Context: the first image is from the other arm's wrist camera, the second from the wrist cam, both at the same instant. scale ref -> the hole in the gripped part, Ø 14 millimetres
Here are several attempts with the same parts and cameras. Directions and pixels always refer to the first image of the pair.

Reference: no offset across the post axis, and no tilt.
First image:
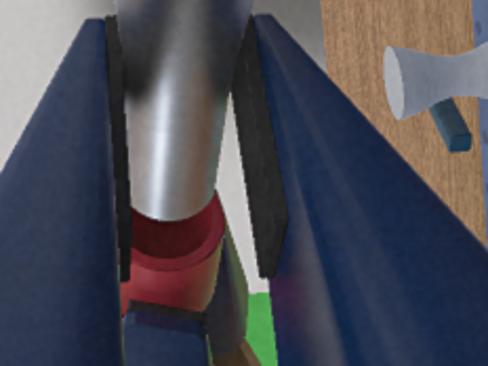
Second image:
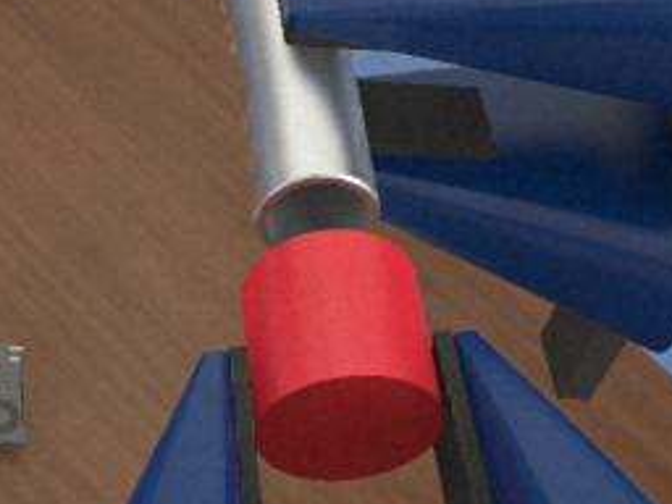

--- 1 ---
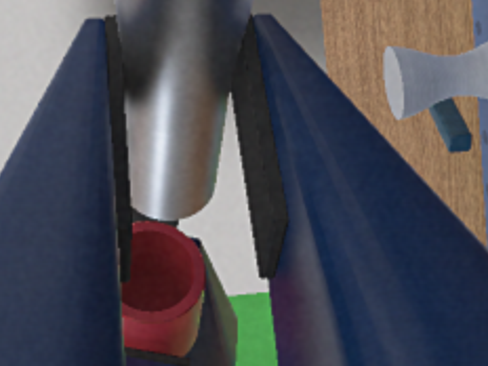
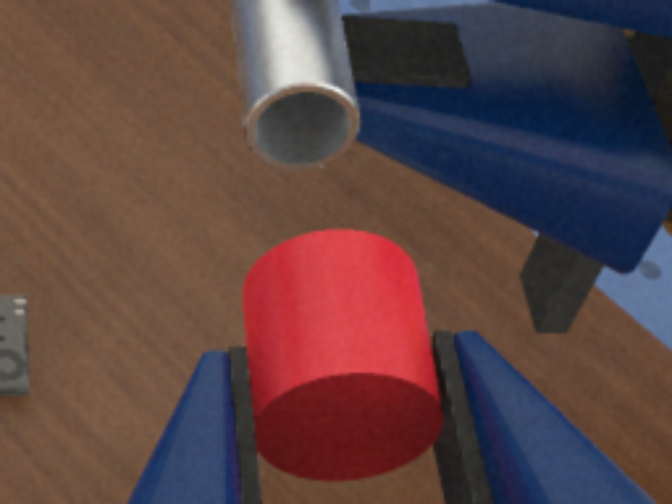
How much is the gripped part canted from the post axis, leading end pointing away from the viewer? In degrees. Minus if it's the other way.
-1

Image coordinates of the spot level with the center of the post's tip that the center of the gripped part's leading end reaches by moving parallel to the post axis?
(156, 179)

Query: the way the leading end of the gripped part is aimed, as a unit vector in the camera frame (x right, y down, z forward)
[-0.02, -0.66, -0.75]

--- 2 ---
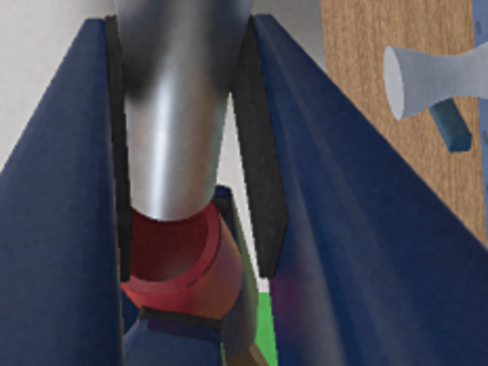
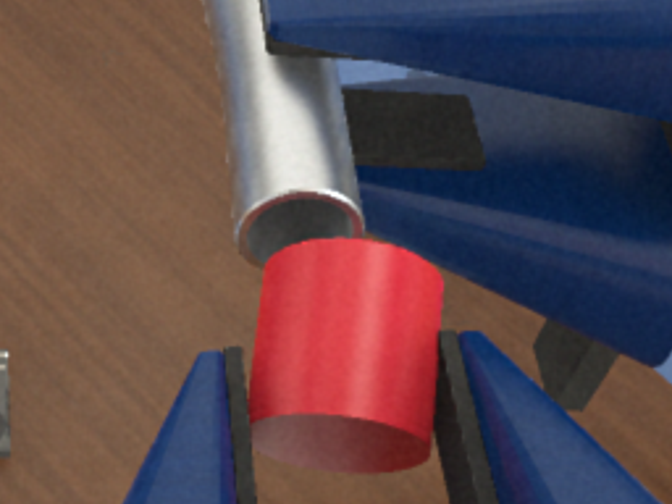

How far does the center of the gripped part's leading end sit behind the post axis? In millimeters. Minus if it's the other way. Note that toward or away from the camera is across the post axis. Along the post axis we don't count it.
-5

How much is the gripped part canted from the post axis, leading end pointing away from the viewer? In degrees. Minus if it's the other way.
-11

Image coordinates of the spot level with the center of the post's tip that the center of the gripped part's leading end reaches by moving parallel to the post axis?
(160, 208)

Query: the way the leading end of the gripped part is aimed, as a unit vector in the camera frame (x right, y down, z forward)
[-0.30, -0.51, -0.80]

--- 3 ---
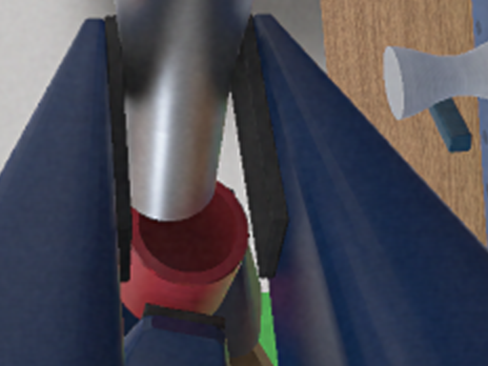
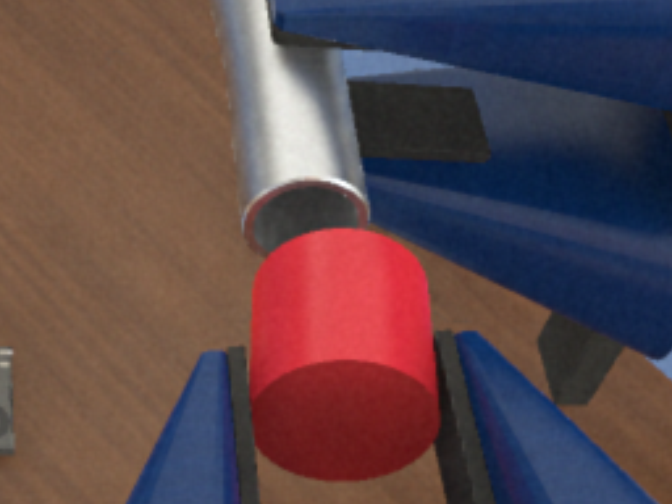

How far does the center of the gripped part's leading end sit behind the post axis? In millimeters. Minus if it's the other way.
-3

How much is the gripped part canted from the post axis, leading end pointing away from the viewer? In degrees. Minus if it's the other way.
-6

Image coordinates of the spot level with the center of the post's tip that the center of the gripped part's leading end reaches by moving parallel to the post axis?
(190, 200)

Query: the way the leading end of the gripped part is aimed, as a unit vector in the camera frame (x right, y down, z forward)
[0.07, -0.58, -0.81]

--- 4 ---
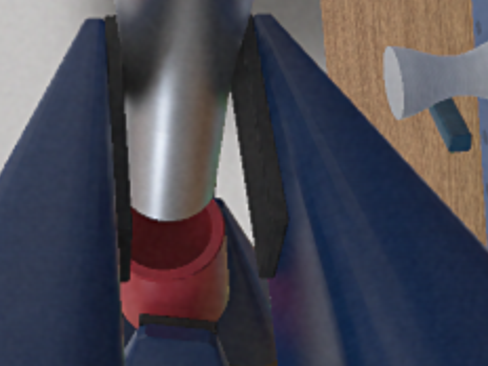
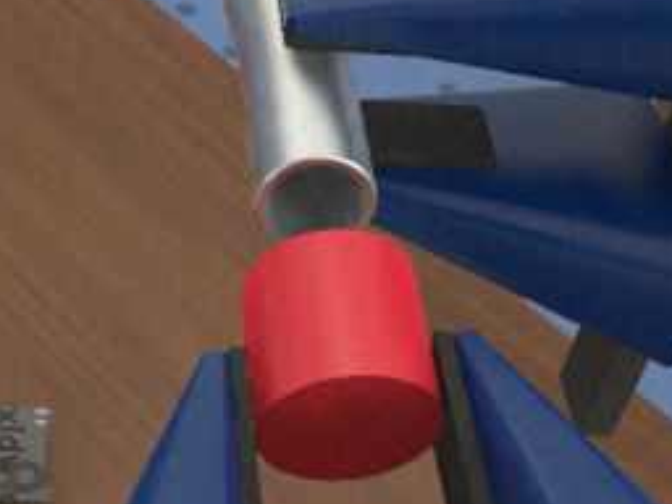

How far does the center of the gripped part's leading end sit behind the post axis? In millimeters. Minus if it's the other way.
0

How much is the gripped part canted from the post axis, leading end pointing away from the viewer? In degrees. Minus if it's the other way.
+1

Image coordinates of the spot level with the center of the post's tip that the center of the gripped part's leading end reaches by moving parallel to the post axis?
(168, 180)

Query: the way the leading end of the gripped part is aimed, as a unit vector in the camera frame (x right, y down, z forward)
[-0.13, -0.69, -0.71]

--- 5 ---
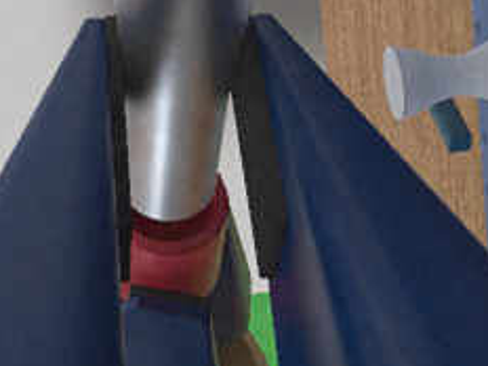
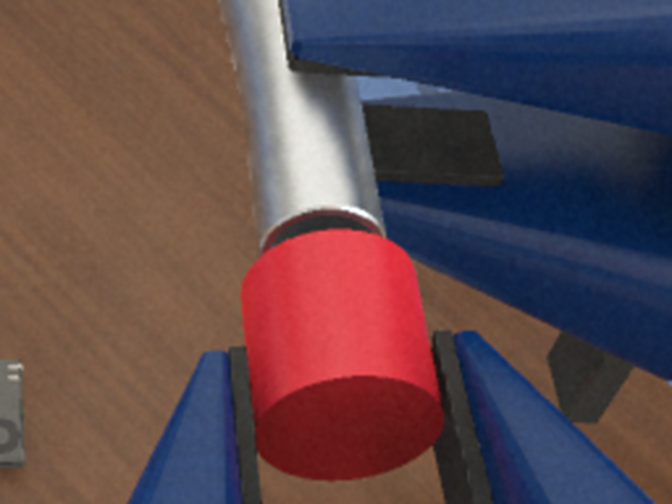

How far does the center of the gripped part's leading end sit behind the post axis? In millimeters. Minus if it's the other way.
0

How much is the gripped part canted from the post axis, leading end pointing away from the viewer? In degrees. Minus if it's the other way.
0

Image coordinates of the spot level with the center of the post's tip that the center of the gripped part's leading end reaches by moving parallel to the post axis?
(168, 180)

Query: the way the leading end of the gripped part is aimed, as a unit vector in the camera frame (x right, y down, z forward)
[-0.02, -0.67, -0.74]
